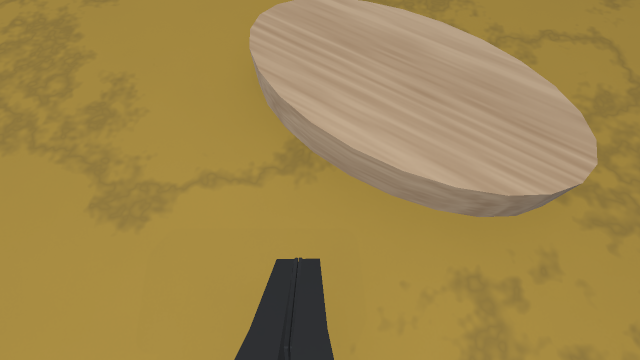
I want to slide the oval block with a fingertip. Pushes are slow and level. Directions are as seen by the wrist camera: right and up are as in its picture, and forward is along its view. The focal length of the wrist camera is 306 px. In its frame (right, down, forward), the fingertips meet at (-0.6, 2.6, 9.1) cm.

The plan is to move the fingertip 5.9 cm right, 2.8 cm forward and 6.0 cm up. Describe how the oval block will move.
It slides, and turns counterclockwise by about 35° (seen from above).

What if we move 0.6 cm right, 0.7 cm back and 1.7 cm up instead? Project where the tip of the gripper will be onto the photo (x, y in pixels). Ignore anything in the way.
(319, 213)

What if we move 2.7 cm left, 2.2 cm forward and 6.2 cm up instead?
(230, 82)
